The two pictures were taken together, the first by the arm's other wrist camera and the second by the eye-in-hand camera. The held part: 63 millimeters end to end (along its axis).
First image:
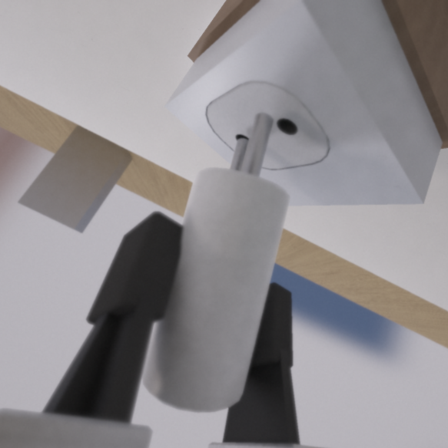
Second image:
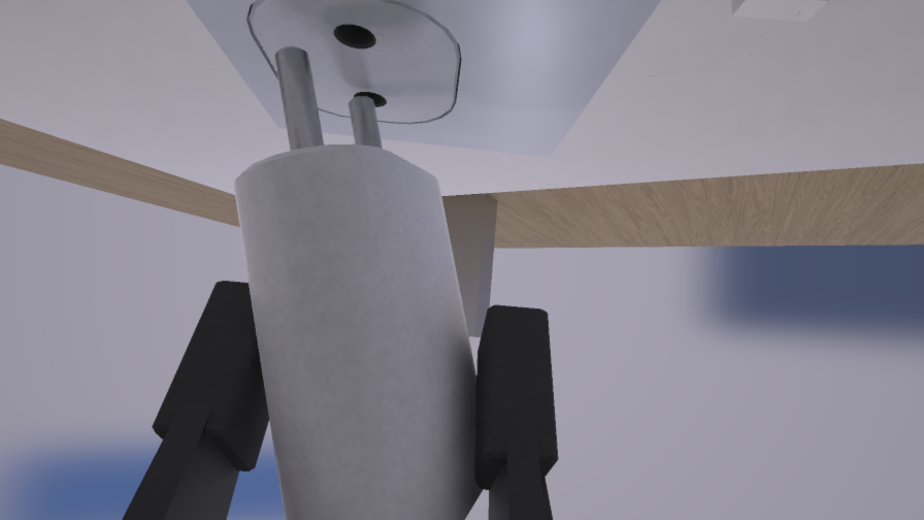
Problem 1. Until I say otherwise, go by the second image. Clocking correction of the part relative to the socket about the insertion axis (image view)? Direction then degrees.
CW 22 deg
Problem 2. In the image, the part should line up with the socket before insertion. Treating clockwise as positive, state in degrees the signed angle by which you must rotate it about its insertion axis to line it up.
+22°
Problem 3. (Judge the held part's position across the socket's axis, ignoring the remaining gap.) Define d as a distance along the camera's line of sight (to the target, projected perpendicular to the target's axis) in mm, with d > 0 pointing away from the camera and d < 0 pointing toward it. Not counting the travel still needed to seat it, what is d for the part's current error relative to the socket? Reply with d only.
-1
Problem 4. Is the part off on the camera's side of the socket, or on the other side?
the camera's side
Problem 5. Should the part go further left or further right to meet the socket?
right
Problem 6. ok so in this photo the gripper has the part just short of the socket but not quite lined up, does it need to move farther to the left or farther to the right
farther to the right
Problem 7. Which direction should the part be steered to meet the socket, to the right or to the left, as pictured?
It should be steered to the right.
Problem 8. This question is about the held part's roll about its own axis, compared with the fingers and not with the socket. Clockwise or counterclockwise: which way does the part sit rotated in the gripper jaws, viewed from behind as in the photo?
Counterclockwise
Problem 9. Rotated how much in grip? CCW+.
+20°
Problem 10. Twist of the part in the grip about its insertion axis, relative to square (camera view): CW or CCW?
CCW
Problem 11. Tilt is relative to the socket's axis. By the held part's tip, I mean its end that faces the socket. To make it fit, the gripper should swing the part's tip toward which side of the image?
Right
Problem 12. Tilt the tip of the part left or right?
Right
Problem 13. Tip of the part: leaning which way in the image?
Left
